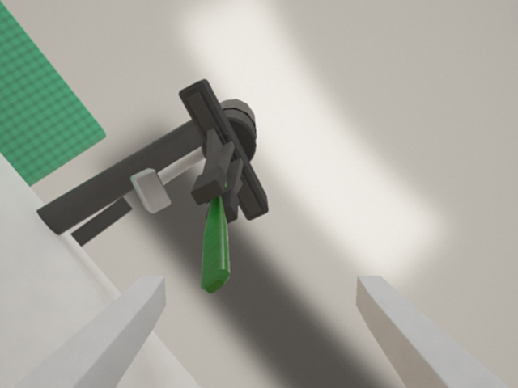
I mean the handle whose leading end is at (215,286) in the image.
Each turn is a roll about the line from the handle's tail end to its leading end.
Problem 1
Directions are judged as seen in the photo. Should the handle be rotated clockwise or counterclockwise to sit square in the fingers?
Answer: clockwise
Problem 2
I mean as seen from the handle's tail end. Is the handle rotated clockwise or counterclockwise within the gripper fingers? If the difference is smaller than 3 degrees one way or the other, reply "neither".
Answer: clockwise
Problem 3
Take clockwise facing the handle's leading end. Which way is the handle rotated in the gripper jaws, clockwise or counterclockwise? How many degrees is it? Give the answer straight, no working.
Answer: 15 degrees counterclockwise
